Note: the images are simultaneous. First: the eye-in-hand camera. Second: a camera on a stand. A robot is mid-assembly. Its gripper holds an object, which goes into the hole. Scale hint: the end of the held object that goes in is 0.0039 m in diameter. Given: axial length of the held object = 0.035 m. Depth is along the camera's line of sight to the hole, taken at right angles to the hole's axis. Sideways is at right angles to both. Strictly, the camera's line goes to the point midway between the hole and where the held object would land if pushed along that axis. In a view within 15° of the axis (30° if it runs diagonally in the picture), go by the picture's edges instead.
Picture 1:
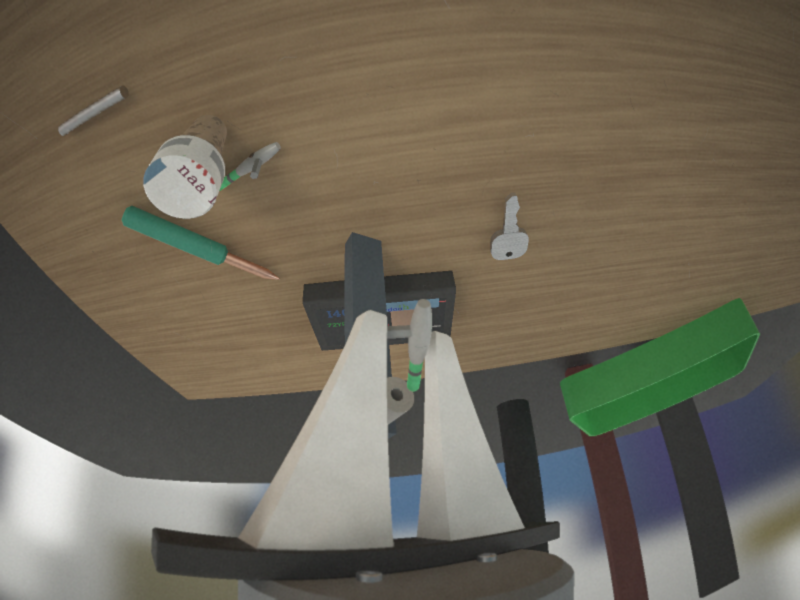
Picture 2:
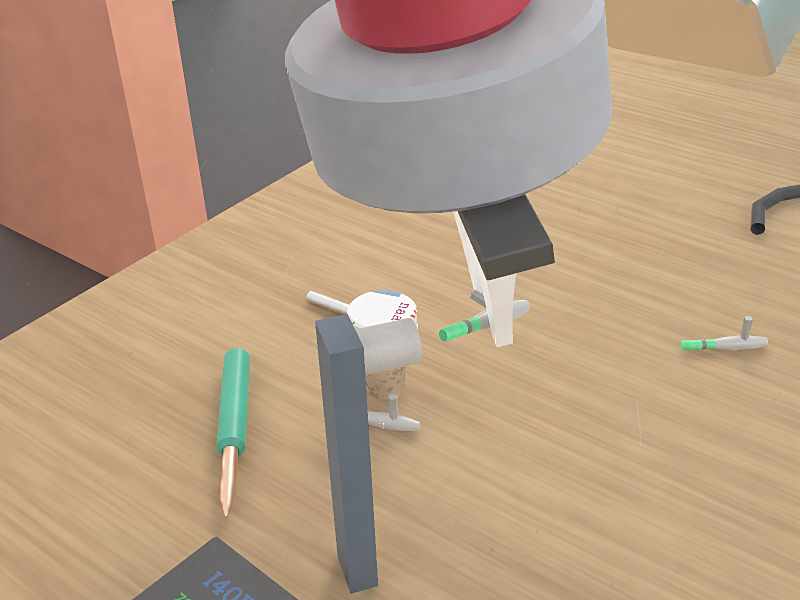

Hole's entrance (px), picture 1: [397, 394]
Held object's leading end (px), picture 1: [412, 387]
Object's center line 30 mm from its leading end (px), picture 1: [421, 319]
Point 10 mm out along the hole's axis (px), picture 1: [412, 382]
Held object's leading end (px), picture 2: [443, 335]
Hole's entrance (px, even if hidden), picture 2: [414, 340]
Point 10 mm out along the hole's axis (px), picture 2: [448, 332]
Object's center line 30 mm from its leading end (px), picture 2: [514, 309]
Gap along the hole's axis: 7.9 mm
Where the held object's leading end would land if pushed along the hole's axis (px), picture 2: [415, 341]
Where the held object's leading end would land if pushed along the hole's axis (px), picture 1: [400, 396]

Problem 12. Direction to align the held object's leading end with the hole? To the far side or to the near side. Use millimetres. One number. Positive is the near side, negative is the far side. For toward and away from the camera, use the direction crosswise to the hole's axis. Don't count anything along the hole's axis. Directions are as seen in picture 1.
0.6

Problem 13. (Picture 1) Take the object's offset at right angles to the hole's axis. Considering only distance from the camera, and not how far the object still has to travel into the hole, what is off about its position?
It is too far from the camera

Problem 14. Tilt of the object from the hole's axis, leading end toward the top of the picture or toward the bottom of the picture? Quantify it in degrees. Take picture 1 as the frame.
Down, 24.3°

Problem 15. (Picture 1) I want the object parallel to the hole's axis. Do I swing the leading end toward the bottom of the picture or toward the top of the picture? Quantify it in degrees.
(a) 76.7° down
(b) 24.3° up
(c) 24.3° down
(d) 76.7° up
b

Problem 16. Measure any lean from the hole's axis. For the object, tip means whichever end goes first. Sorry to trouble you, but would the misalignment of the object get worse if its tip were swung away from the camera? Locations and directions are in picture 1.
Yes

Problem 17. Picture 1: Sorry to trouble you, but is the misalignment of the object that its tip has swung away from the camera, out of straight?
Yes

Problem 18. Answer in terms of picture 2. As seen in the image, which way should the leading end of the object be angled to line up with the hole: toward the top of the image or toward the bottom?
top
